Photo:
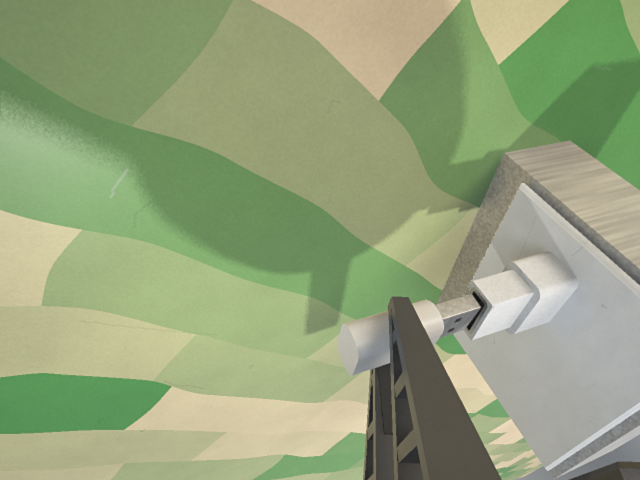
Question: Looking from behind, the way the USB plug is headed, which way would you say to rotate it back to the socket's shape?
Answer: Counterclockwise.
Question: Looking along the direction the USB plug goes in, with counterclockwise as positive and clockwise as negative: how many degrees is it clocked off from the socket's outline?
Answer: -5°
